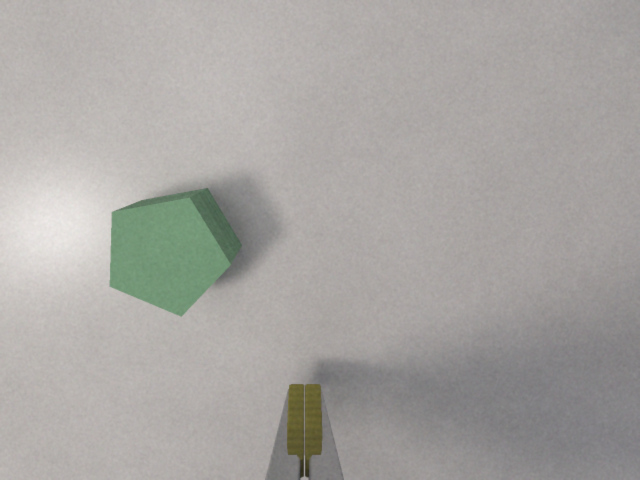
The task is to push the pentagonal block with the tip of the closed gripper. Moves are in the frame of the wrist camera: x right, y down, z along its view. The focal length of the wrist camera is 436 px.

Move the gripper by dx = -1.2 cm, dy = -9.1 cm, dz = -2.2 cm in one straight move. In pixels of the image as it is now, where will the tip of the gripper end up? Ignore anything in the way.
(258, 98)

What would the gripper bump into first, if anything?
Nothing

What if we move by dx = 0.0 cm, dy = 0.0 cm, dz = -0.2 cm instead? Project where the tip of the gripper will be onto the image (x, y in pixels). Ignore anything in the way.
(304, 394)

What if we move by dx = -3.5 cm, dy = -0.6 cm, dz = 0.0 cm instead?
(199, 376)
